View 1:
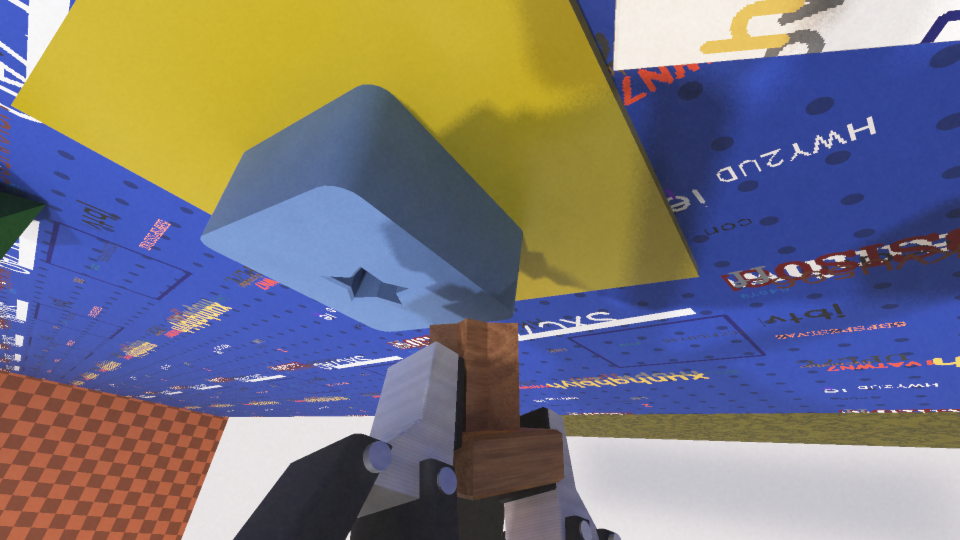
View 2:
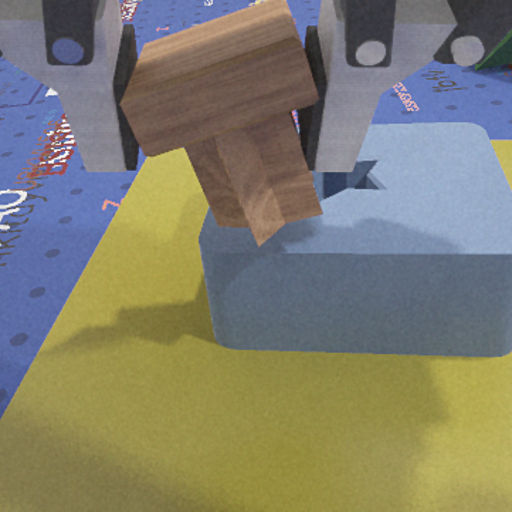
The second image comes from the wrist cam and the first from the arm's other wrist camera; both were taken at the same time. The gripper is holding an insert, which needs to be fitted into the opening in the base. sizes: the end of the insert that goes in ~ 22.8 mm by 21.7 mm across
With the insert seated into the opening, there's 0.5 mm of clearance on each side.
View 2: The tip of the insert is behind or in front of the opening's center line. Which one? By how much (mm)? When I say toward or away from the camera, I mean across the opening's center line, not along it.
in front, 29.4 mm

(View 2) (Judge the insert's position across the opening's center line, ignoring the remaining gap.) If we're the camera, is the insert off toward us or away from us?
toward us

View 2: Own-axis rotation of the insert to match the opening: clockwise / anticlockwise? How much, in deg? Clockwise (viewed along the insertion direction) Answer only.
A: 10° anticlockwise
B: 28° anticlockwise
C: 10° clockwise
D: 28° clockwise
C

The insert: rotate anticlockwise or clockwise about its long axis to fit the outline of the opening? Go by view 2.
clockwise

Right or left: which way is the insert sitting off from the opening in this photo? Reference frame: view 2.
left

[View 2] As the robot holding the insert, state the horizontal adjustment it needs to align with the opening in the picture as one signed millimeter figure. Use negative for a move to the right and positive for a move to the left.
-14.9 mm

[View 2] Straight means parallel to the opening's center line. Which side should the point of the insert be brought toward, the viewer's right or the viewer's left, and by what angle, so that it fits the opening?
The viewer's left, 13°

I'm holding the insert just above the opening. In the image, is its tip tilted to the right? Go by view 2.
Yes
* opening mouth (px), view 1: (371, 289)
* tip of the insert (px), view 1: (475, 326)
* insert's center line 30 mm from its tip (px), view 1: (474, 448)
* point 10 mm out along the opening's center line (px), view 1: (361, 321)
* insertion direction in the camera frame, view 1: [0.14, -0.88, 0.45]
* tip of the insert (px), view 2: (273, 209)
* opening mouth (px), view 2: (337, 172)
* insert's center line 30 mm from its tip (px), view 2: (223, 78)
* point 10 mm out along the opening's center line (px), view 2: (336, 136)
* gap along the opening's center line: 9.1 mm
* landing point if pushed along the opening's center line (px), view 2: (276, 245)
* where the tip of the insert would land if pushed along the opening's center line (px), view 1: (480, 294)
